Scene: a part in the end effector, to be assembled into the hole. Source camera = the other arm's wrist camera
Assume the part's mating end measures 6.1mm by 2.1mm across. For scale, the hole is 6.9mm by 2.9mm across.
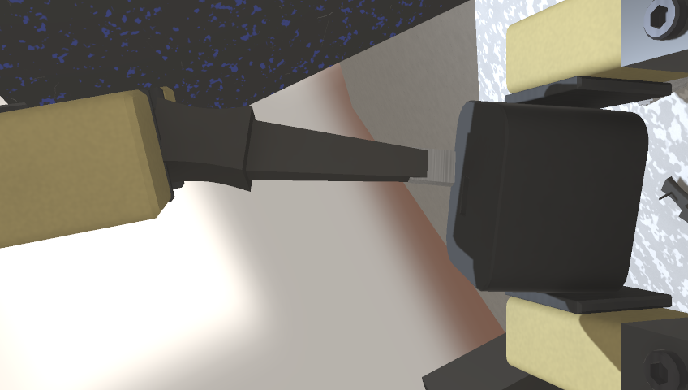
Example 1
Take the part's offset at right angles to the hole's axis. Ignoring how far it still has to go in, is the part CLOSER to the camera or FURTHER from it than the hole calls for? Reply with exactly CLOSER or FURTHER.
CLOSER
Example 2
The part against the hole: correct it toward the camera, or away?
away
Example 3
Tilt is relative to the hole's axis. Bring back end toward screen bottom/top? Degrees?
Toward screen bottom, 2.8°
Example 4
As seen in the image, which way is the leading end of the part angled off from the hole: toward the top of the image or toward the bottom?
bottom
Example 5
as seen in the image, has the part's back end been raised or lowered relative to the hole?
it's been raised.
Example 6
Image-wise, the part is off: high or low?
High
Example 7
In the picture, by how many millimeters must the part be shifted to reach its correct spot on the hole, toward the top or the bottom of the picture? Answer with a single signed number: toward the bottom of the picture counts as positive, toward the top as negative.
+5 mm
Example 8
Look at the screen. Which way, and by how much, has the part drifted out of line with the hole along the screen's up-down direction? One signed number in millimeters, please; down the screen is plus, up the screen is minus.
-5 mm
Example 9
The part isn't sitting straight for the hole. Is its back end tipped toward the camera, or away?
Away
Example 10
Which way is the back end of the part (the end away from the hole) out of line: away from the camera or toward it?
Away from the camera
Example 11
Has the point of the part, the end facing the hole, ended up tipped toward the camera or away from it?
Toward the camera
